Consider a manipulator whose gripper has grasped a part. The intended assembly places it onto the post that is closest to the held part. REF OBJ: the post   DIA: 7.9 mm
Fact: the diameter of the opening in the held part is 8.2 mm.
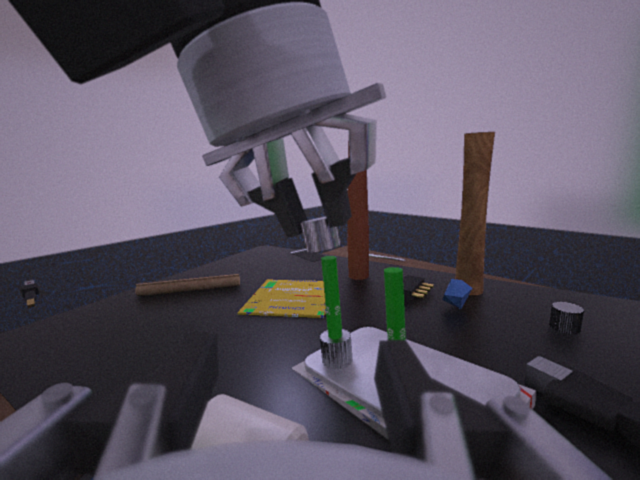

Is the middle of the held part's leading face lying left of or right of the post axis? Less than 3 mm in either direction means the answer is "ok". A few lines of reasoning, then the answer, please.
Leading end at (323, 248), post at (328, 257)
Gap along the axis ≈ 6.4 mm
Pushed straight on, it lands at (324, 260)
Its miss has a component of 4.0 px left
Scale that way ≈ 1.96 px/mm
Offset = 4.0 / 1.96 = 2.0 mm
Answer: ok
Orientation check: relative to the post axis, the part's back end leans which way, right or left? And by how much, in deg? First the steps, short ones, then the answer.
Leading end at (323, 248)
10 mm back along its center line: (319, 228)
If it were straight, that would be at (322, 228)
The difference has a component of 2.5 px left
At about 2.02 px/mm, that's 2.5 / 2.02 = 1.2 mm
Its back end leans asin(1.2 / 10) = 7° that way, so its leading end points right
Answer: 7° left
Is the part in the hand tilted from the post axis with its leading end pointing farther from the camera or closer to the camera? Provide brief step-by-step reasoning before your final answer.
If it were straight, the part would be seen about 78° from end-on
It's seen about 82° from end-on
Its back end leans 82 - 78 = 4° farther from the camera, so its leading end points closer to the camera
Answer: Closer
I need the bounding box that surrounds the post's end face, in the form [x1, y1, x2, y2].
[321, 255, 336, 259]
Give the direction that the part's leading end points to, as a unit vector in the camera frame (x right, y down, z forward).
[0.21, 0.97, 0.11]
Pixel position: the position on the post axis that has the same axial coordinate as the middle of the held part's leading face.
(327, 245)
